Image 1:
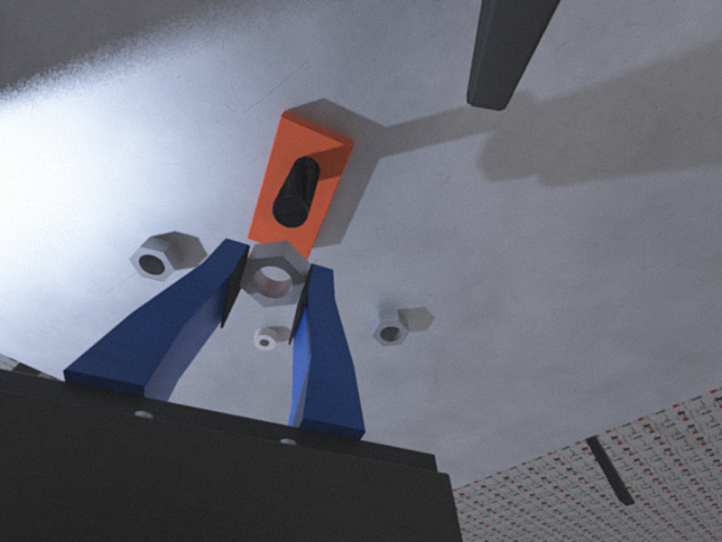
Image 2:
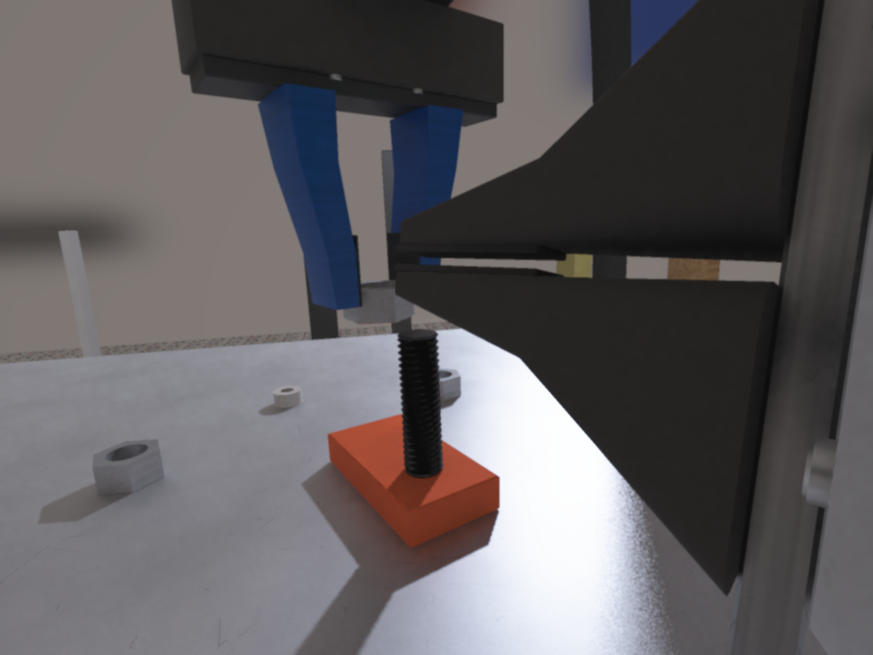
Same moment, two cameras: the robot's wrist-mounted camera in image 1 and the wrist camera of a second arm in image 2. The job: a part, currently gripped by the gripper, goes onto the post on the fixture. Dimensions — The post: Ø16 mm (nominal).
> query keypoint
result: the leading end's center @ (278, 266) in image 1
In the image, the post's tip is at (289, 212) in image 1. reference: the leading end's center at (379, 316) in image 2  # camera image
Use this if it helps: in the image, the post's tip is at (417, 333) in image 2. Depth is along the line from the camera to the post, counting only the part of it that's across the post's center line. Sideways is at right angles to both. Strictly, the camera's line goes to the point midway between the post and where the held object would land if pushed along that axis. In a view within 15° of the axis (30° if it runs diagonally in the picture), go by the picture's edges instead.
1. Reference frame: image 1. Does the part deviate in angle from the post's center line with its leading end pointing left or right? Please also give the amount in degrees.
1° left

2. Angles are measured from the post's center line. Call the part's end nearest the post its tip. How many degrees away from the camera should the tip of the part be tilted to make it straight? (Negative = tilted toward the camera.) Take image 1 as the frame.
-2°

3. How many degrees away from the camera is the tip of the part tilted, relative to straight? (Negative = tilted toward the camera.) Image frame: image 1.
2°

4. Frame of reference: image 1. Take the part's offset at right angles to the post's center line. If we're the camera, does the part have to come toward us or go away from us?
toward us

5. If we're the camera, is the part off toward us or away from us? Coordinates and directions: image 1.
away from us
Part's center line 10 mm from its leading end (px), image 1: (274, 278)
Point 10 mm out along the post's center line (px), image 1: (285, 223)
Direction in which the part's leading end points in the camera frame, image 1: [-0.02, -0.56, 0.83]
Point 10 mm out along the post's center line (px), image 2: (416, 307)
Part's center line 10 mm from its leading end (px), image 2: (377, 293)
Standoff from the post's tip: 3 mm
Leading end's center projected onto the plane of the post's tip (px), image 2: (379, 324)
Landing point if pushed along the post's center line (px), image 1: (279, 262)
